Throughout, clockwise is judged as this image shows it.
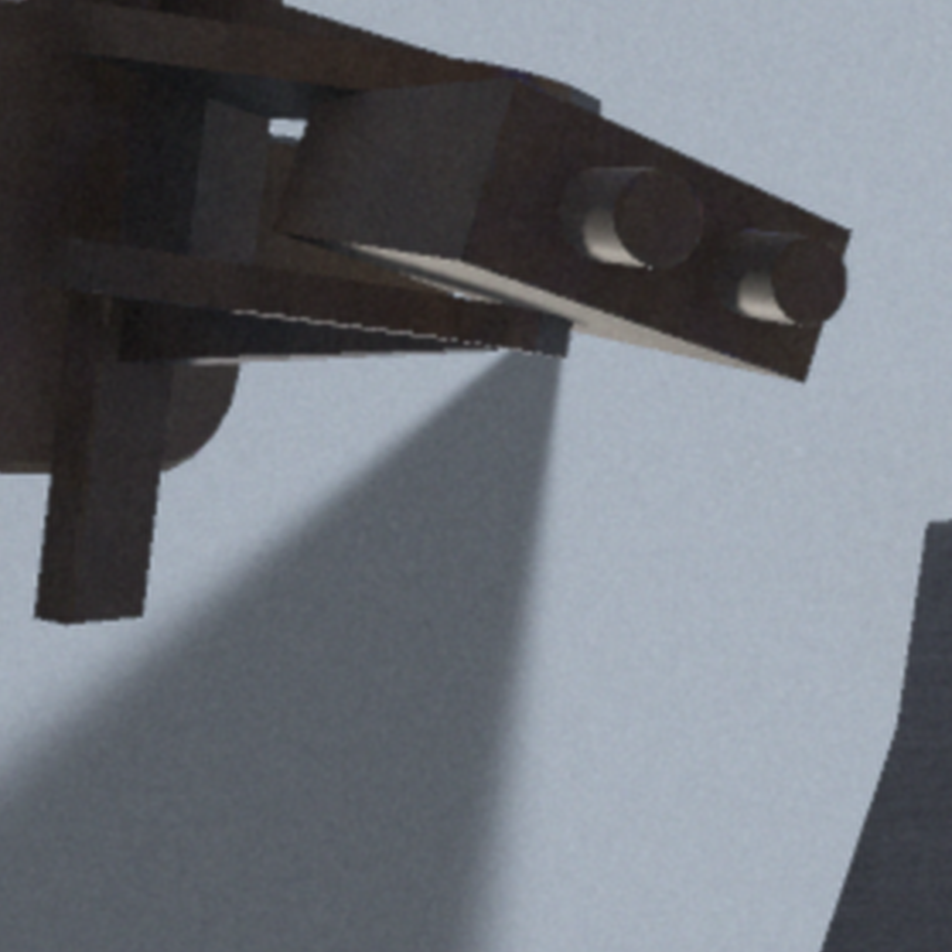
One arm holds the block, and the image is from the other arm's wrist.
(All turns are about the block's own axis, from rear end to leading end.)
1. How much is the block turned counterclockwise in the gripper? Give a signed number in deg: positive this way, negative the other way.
-8
